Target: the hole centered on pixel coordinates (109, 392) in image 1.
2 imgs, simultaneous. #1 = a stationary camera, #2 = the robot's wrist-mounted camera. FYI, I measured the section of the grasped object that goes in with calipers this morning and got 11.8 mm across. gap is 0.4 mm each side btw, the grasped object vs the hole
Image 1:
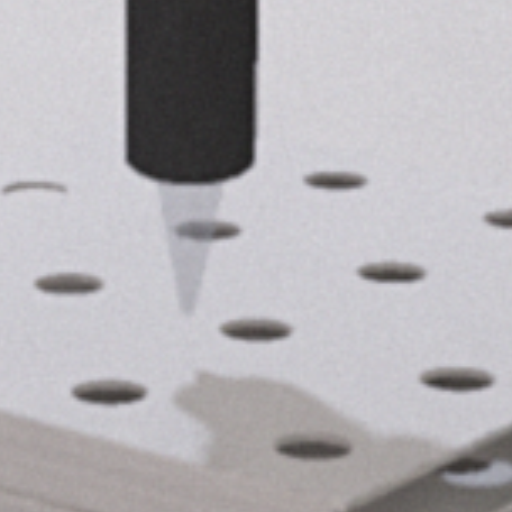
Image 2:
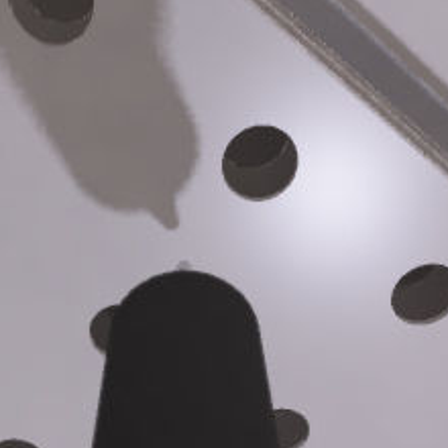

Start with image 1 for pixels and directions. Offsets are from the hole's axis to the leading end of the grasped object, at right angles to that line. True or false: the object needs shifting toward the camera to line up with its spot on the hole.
True
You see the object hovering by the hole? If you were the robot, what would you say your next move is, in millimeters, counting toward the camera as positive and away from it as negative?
+13.5 mm
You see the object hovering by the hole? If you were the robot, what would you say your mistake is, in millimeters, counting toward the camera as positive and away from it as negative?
-13.5 mm
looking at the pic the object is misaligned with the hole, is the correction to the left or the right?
to the left
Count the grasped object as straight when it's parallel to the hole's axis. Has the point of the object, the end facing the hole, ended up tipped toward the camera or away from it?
Away from it
